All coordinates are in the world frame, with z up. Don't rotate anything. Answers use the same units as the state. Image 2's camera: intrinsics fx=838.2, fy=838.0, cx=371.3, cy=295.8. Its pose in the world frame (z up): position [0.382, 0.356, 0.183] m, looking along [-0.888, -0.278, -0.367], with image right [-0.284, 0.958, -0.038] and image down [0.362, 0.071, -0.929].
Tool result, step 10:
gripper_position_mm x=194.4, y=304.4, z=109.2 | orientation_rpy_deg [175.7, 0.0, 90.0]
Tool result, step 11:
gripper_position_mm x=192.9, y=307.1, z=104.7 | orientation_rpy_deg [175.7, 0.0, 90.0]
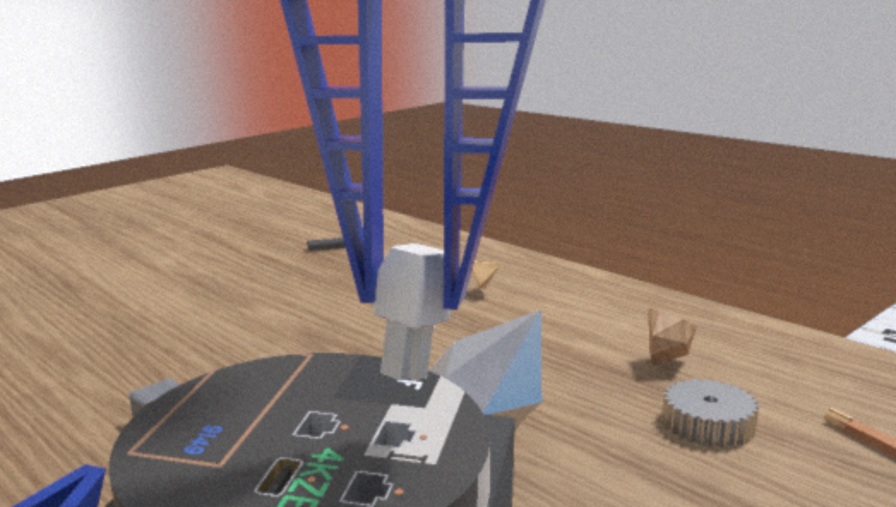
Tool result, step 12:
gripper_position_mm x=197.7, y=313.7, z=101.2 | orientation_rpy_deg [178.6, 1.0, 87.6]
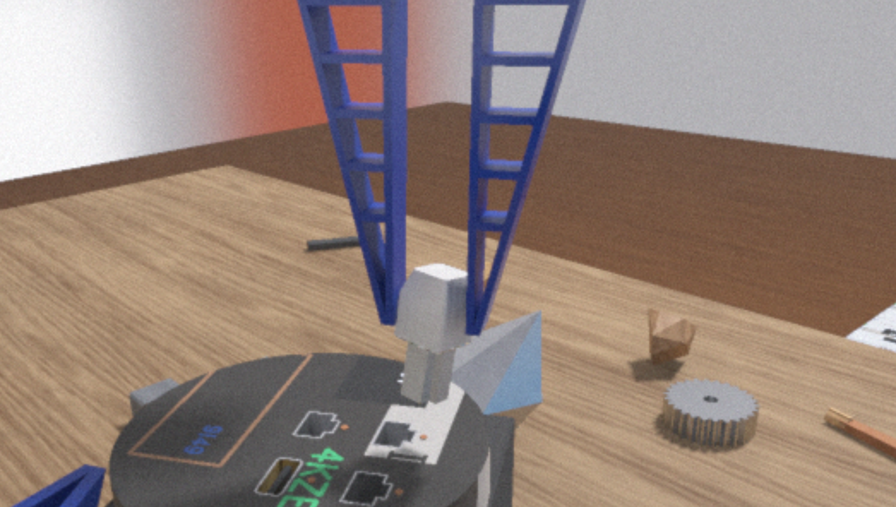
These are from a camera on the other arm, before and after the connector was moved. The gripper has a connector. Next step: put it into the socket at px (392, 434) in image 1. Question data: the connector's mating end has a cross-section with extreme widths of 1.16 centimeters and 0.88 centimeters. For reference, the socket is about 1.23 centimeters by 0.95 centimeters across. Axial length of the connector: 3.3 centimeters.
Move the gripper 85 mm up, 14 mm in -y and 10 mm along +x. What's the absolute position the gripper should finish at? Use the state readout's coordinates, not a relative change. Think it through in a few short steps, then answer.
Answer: Now at x=197.7, y=313.7, z=101.2
Move by x=10.0, y=-14.0, z=85.0
x: 197.7 + 10.0 = 207.7
y: 313.7 - 14.0 = 299.7
z: 101.2 + 85.0 = 186.2
=> x=207.7, y=299.7, z=186.2
